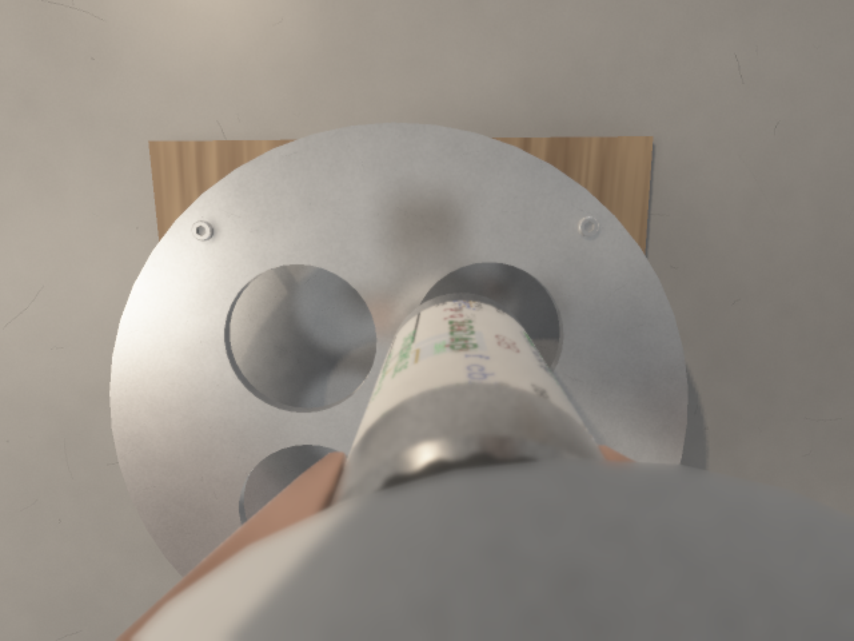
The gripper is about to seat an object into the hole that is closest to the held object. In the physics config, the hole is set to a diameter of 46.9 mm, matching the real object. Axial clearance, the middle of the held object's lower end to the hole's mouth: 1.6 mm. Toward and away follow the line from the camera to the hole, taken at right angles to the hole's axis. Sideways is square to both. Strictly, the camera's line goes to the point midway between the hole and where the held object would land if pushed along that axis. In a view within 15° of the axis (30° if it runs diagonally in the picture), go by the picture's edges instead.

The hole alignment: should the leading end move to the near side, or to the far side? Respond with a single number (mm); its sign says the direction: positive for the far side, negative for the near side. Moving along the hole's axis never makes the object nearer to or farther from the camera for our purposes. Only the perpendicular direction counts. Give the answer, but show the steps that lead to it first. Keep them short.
Leading end at (460, 360), hole at (487, 338)
Gap along the axis ≈ 1.6 mm
Pushed straight in, it lands at (459, 359)
Its miss has a component of 8.5 px to the far side
Scale that way ≈ 3.14 px/mm
Offset = 8.5 / 3.14 = 2.7 mm
Final answer: -2.7

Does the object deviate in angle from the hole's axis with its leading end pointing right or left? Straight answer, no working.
right

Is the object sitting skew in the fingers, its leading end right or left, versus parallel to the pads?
right

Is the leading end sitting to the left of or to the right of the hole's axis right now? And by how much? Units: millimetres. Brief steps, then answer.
Leading end at (460, 360), hole at (487, 338)
Gap along the axis ≈ 1.6 mm
Pushed straight in, it lands at (459, 359)
Its miss has a component of 33.6 px left
Scale that way ≈ 3.24 px/mm
Offset = 33.6 / 3.24 = 10.4 mm
Final answer: 10.4 mm left

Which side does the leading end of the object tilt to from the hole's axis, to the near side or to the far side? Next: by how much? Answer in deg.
2° to the near side

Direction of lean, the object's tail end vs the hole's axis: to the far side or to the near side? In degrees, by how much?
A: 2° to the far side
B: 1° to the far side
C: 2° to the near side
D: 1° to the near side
A

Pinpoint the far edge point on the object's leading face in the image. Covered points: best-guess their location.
(483, 414)

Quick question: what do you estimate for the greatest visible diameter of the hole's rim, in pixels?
152

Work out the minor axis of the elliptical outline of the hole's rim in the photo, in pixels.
147

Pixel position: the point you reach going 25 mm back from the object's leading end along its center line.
(463, 393)

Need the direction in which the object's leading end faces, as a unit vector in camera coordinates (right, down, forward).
[0.04, -0.23, 0.97]

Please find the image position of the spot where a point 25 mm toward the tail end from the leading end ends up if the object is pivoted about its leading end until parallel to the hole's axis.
(467, 387)
